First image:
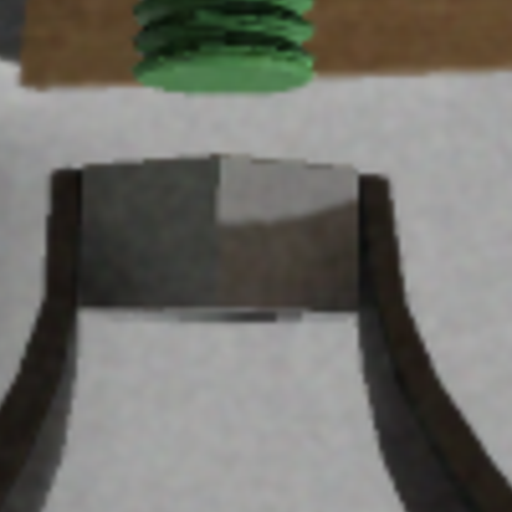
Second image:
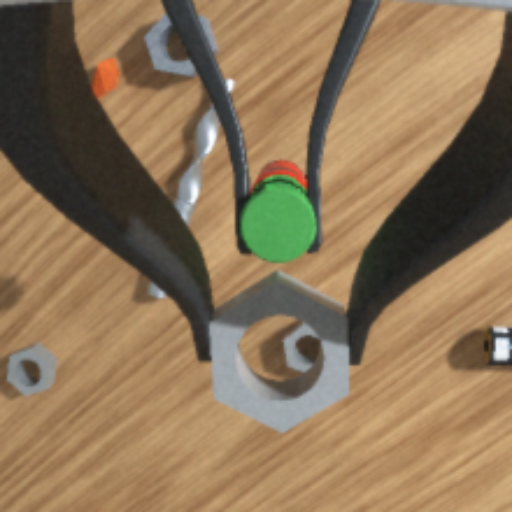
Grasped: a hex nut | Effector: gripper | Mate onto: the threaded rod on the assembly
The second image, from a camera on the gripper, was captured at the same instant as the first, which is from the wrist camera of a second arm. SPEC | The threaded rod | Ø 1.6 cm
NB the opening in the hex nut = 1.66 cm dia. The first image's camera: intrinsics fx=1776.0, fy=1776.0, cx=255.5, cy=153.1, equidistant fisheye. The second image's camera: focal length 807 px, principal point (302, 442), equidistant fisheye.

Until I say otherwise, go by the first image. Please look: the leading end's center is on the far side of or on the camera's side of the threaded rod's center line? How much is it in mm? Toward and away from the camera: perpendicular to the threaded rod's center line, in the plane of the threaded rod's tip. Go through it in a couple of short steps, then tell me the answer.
Leading end at (219, 176), threaded rod at (222, 81)
Gap along the axis ≈ 5.4 mm
Pushed straight on, it lands at (219, 122)
Its miss has a component of 40.6 px away from the camera
Scale that way ≈ 1.78 px/mm
Offset = 40.6 / 1.78 = 22.8 mm
So: Far side, 22.8 mm
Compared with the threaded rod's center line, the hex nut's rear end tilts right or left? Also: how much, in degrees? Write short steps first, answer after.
Leading end at (219, 176)
10 mm back along its center line: (218, 279)
If it were straight, that would be at (217, 279)
The difference has a component of 0.4 px right
At about 10.4 px/mm, that's 0.4 / 10.4 = 0.0 mm
Its rear end leans asin(0.0 / 10) = 0° that way
So: 0°
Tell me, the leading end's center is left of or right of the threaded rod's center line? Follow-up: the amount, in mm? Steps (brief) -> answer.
Leading end at (219, 176), threaded rod at (222, 81)
Gap along the axis ≈ 5.4 mm
Pushed straight on, it lands at (219, 122)
Its miss has a component of 2.6 px left
Scale that way ≈ 11.0 px/mm
Offset = 2.6 / 11.0 = 0.2 mm
So: Left, 0.2 mm
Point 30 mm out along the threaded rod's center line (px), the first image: (218, 438)
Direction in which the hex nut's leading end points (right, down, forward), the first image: [0.01, -0.99, 0.15]
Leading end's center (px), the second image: (280, 341)
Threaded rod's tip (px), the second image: (277, 226)
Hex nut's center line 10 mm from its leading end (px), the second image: (280, 353)
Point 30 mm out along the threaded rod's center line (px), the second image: (276, 247)
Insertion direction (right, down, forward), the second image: [-0.02, -0.38, 0.93]
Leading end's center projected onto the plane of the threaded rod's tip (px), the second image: (280, 334)
